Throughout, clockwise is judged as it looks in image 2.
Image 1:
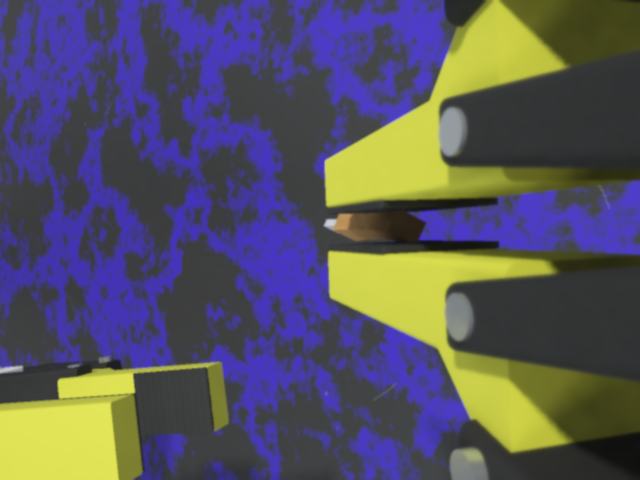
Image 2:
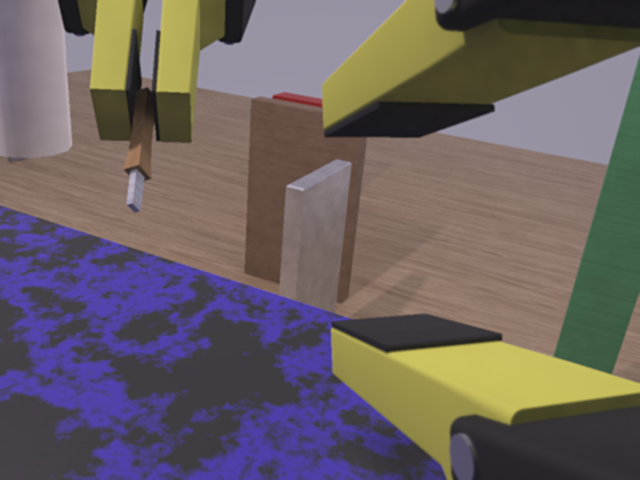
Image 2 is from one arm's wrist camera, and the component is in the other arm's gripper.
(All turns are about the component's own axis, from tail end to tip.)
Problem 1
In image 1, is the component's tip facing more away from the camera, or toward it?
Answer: away
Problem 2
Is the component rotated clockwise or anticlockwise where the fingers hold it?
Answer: anticlockwise
